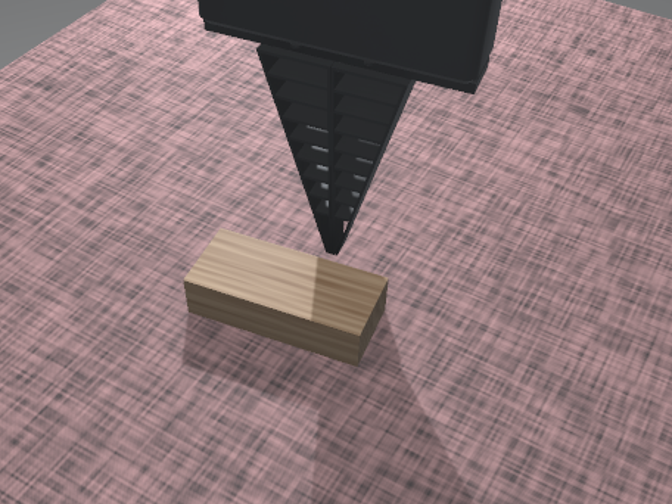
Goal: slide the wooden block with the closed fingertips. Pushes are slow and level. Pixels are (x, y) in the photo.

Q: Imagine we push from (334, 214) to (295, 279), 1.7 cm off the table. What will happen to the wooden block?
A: It slides along with almost no turn.
